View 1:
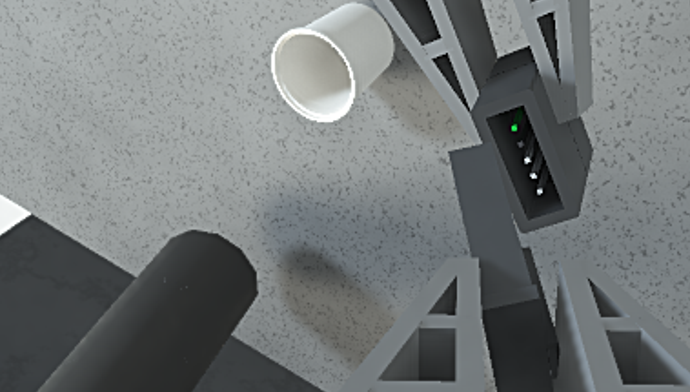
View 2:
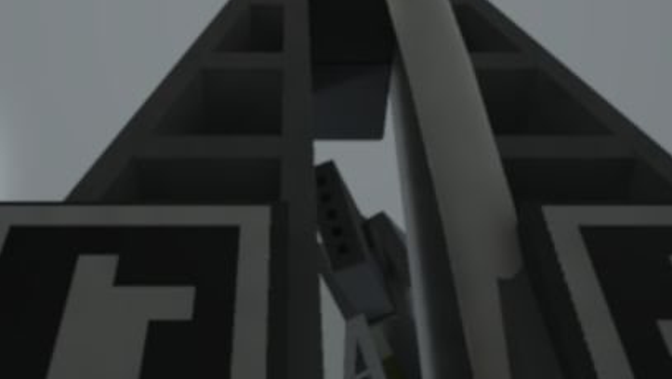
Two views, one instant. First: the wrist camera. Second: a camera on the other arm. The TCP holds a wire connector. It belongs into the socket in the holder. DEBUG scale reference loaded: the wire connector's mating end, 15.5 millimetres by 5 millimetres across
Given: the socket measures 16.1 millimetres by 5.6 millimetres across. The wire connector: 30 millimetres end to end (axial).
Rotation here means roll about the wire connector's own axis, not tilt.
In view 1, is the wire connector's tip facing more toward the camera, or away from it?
Away

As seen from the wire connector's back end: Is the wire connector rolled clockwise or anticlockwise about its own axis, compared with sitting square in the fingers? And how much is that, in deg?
Anticlockwise, 10.6°

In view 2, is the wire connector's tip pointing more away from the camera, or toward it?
Toward

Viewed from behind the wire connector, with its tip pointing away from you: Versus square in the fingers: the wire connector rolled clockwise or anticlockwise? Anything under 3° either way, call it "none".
Anticlockwise

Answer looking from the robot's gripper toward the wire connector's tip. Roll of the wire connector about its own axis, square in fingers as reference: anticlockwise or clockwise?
Anticlockwise
